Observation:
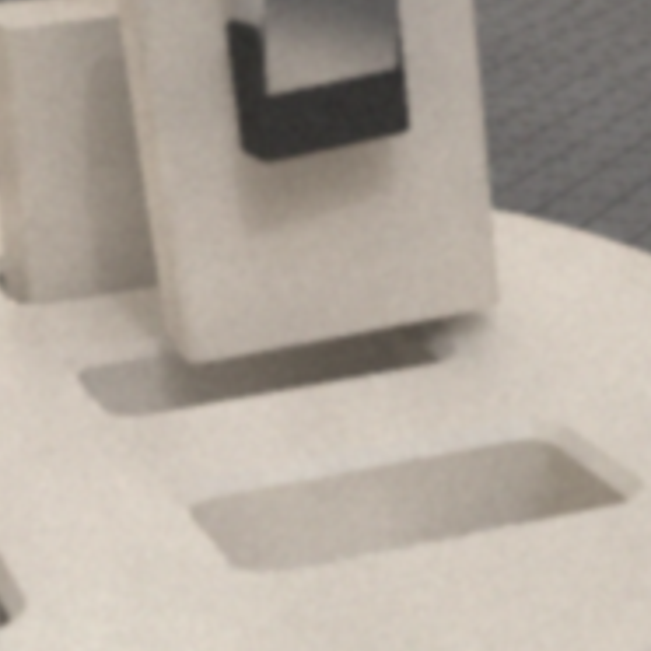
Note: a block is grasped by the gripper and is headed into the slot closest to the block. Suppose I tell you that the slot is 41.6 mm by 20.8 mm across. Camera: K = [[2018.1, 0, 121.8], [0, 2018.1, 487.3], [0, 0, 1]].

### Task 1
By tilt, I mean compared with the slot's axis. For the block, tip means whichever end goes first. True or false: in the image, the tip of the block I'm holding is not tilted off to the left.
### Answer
True

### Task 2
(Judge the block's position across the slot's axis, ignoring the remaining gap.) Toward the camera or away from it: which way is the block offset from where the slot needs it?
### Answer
Away

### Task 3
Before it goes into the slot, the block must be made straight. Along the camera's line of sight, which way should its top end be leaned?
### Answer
Toward the camera

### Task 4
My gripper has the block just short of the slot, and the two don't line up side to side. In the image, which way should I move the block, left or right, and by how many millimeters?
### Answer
Left, 9 mm
